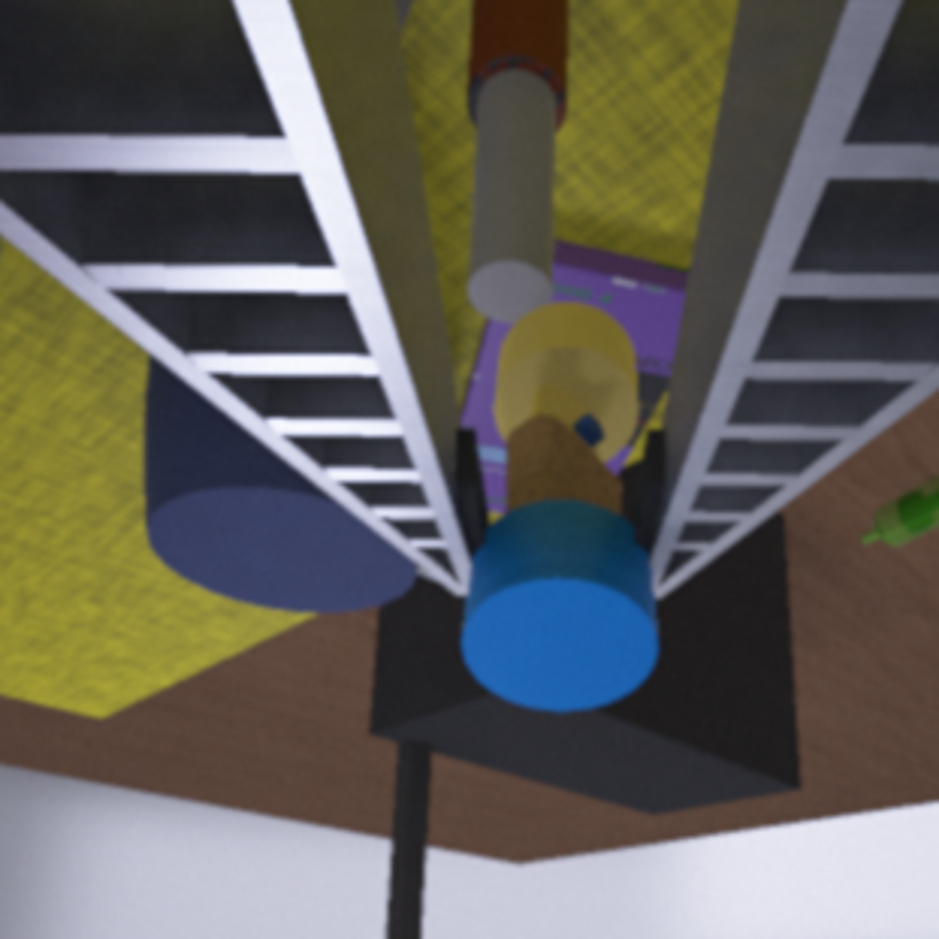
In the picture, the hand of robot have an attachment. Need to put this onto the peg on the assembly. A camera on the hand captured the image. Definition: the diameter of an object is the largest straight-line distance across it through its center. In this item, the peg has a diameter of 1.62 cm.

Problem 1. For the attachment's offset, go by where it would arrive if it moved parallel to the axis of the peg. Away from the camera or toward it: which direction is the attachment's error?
Toward the camera.
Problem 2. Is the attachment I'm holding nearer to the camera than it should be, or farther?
It's nearer than it should be.
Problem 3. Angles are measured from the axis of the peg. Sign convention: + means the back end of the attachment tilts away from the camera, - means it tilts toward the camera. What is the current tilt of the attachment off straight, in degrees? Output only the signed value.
-19
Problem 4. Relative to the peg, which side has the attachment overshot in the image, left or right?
Right
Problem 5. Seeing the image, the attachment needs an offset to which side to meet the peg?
The left
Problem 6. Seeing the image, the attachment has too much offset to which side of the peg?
The right
